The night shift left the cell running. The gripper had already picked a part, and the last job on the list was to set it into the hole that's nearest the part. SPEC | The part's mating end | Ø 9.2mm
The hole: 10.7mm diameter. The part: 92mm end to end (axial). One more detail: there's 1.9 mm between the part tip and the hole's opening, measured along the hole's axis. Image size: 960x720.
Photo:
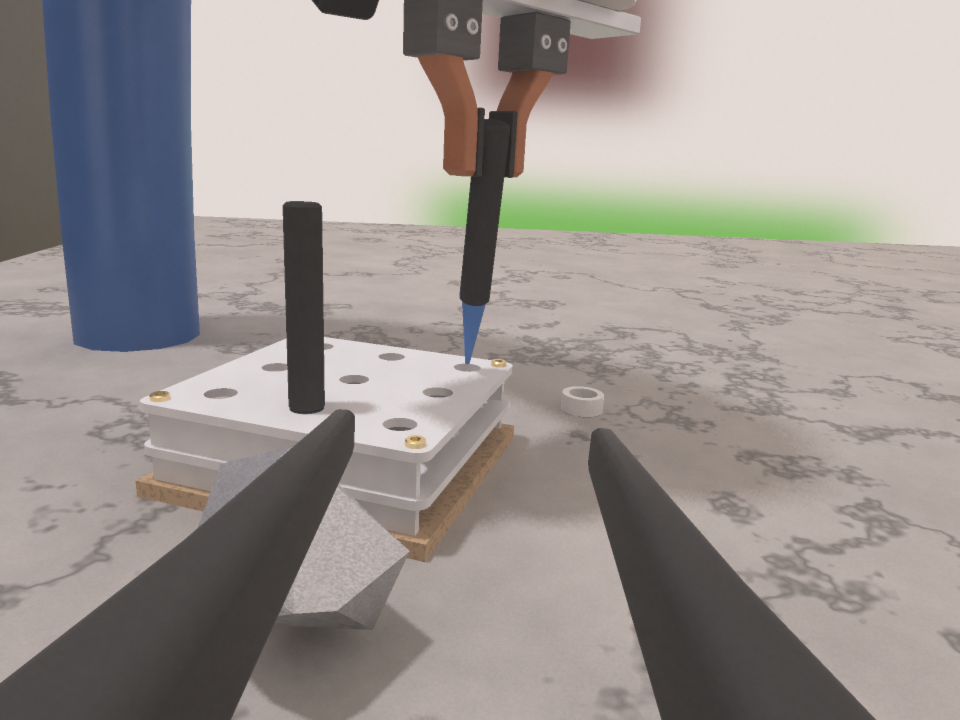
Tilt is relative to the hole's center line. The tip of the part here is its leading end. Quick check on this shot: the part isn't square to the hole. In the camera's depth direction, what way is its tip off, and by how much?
Away from the camera, 14°
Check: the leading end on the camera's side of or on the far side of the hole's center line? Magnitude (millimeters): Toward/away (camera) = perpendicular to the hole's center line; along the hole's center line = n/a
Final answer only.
Camera's side, 0.2 mm
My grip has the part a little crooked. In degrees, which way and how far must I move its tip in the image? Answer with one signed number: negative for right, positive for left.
-3°
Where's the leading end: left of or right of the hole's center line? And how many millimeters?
0.0 mm
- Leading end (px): (467, 363)
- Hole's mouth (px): (467, 367)
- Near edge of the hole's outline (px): (467, 371)
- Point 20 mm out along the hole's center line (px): (469, 318)
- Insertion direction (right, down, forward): [-0.05, 0.96, 0.29]
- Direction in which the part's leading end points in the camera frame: [-0.10, 0.86, 0.50]
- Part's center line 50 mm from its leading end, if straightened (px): (473, 234)
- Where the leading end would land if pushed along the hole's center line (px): (467, 367)
